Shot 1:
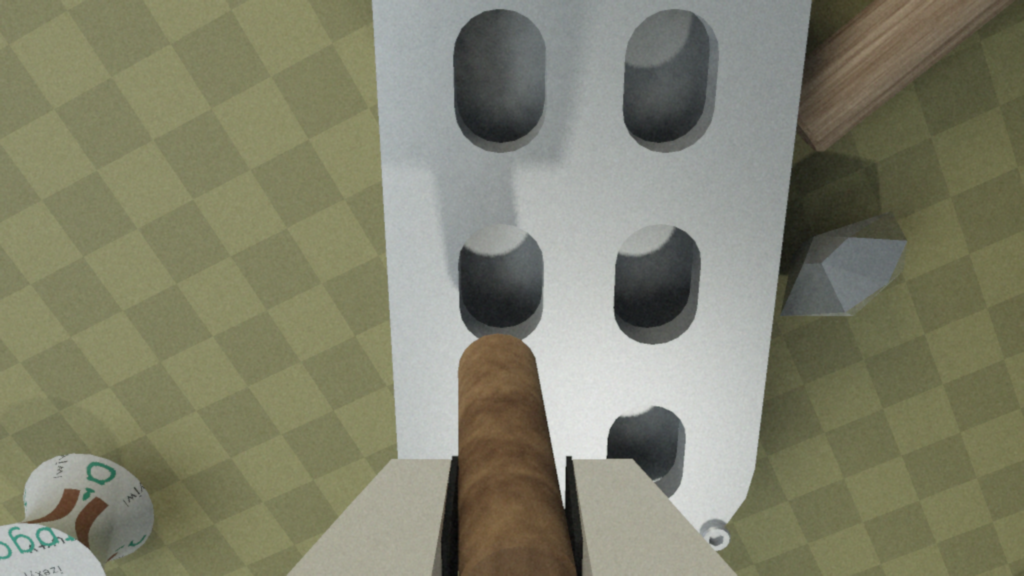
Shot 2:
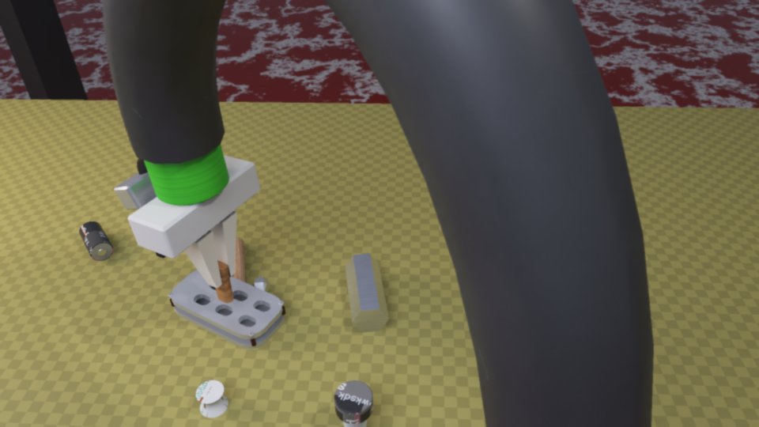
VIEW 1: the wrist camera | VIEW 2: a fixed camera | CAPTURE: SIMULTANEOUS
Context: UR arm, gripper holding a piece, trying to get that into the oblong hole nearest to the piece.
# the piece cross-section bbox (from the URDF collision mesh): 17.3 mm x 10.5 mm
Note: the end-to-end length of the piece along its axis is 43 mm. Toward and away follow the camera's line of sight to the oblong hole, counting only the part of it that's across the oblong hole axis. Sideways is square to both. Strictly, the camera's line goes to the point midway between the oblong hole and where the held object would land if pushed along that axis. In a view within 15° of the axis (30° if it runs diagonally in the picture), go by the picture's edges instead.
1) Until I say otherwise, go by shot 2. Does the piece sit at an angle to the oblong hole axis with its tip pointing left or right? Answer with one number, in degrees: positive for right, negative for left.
-2
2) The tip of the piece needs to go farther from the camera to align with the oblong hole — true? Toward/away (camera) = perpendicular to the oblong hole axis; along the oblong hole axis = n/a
Yes
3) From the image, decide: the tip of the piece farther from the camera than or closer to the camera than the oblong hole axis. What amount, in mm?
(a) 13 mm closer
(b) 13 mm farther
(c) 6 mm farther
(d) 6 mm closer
d
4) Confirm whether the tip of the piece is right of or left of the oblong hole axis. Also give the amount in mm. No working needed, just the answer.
Right, 4 mm
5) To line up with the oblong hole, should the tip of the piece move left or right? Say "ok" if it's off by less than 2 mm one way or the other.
Left
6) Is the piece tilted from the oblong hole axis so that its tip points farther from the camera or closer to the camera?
Closer
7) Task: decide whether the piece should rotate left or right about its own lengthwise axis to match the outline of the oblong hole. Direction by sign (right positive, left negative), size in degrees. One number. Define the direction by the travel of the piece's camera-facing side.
0
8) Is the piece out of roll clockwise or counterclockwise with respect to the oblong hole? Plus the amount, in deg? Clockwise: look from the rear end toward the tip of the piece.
0 degrees
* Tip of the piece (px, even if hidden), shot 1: (497, 391)
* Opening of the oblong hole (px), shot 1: (501, 286)
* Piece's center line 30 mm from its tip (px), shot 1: (510, 529)
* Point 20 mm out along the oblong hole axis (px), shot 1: (499, 344)
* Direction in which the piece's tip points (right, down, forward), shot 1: [-0.06, -0.36, 0.93]
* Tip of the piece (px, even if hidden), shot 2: (225, 298)
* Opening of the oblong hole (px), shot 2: (224, 310)
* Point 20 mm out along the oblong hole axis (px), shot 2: (220, 296)
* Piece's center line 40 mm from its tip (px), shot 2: (219, 267)
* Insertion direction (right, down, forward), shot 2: [0.02, 0.79, 0.61]
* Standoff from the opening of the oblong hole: 20 mm
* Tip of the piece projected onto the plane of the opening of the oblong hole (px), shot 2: (229, 312)
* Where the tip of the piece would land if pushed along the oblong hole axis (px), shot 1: (499, 327)
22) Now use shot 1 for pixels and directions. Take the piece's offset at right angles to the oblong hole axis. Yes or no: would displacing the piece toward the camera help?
Yes
